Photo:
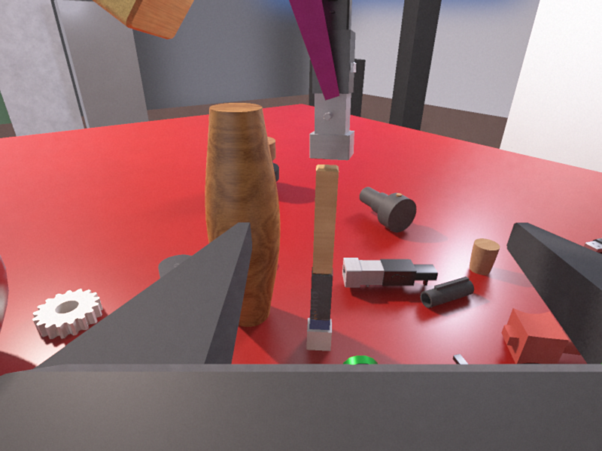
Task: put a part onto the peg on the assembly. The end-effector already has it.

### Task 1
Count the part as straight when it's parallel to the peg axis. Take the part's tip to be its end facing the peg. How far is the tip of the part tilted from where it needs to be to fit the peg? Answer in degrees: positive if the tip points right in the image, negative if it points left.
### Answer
+2°
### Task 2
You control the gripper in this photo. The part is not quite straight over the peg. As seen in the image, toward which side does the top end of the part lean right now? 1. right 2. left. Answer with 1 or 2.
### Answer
2
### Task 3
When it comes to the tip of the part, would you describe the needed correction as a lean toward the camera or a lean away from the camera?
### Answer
Away
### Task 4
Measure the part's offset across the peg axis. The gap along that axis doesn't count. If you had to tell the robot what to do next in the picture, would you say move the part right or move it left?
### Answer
I'd say move it left.
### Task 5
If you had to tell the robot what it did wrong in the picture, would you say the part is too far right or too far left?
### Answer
I'd say it's too far right.
